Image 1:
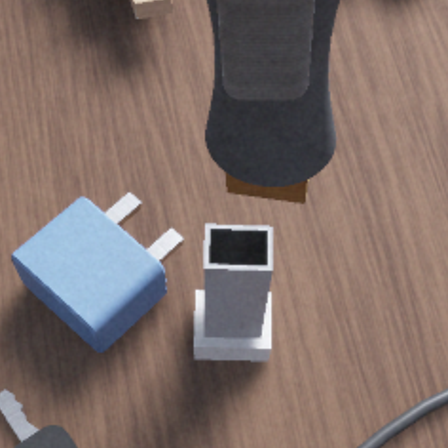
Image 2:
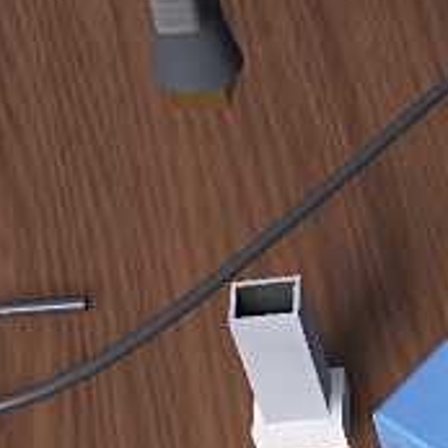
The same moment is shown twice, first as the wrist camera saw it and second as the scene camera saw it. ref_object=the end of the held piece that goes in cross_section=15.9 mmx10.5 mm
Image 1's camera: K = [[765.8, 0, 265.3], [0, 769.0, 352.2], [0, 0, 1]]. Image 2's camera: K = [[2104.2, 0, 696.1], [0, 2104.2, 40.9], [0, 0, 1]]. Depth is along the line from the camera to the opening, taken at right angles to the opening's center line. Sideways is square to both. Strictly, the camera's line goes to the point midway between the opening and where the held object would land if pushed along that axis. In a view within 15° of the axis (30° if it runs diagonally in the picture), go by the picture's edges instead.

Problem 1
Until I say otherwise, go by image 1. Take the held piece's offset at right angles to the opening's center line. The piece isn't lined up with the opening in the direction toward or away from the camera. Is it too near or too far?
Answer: Too near

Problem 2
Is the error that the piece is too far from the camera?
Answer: No

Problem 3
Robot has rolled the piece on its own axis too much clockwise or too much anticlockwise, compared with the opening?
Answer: clockwise

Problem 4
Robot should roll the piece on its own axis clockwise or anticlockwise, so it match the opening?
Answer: anticlockwise

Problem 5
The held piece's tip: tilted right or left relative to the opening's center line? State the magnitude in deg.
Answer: 3.9 degrees right

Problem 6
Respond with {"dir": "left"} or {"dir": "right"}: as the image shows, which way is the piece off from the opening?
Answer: {"dir": "right"}

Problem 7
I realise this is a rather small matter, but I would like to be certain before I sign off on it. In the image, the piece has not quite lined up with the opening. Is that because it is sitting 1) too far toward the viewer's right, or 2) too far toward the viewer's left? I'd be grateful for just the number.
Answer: 1
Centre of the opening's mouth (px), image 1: (238, 247)
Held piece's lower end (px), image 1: (270, 177)
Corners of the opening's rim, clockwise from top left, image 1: (210, 229), (267, 231), (267, 265), (209, 263)
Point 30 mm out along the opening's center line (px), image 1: (242, 190)
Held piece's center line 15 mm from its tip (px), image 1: (270, 130)
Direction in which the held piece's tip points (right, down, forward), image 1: [0.00, 0.37, 0.93]
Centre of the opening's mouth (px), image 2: (264, 299)
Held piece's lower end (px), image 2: (205, 95)
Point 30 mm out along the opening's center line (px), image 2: (243, 235)
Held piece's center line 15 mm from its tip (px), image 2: (196, 58)
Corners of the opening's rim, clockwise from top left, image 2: (237, 286), (294, 280), (292, 311), (234, 317)
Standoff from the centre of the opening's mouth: 67.4 mm
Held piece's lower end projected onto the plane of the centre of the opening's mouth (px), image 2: (254, 245)
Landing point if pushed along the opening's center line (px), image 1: (252, 312)
